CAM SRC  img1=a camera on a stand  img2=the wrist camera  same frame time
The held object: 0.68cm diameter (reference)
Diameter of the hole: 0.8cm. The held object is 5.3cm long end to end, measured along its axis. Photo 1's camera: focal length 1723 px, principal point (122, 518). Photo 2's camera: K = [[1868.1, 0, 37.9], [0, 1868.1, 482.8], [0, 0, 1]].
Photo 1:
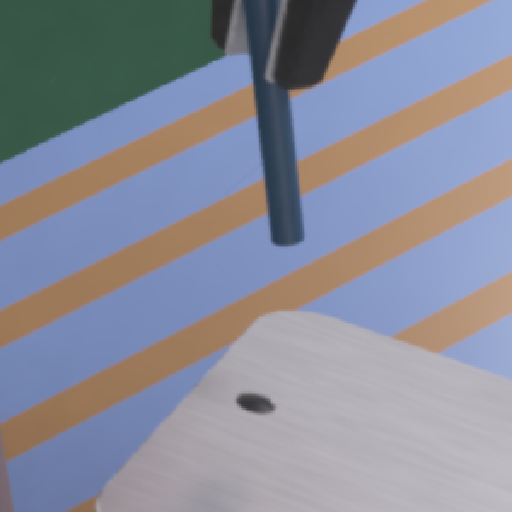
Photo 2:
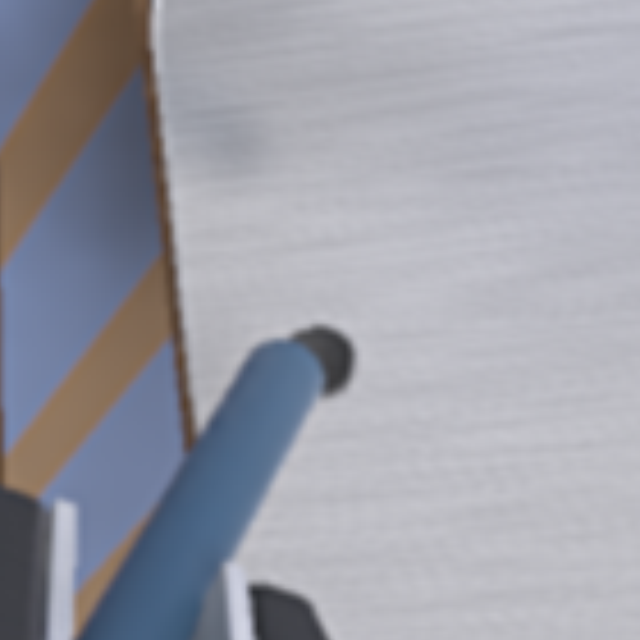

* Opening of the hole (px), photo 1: (255, 402)
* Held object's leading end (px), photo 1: (288, 240)
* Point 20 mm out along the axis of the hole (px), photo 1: (277, 315)
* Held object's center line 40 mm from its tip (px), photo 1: (266, 41)
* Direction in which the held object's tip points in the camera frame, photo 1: [0.15, 0.87, 0.47]
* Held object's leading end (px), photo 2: (284, 374)
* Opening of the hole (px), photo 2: (317, 365)
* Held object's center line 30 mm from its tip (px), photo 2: (173, 570)
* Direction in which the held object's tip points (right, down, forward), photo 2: [0.36, -0.50, 0.79]
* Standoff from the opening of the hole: 29.9 mm
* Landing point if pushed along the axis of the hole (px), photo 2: (260, 248)
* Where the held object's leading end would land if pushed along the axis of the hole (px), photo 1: (255, 370)
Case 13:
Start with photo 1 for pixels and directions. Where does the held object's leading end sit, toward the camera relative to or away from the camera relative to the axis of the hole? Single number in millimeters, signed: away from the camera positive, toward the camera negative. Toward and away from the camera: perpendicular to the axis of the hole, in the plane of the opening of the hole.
13.7
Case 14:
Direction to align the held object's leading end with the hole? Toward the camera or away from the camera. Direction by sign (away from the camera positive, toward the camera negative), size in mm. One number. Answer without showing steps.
-13.7
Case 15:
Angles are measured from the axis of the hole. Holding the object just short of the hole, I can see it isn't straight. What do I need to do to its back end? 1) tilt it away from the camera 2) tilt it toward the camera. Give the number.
2
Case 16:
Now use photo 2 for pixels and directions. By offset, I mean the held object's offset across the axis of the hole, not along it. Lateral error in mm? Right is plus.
-3.0 mm
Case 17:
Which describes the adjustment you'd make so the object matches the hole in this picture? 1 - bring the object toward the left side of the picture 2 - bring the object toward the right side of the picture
2
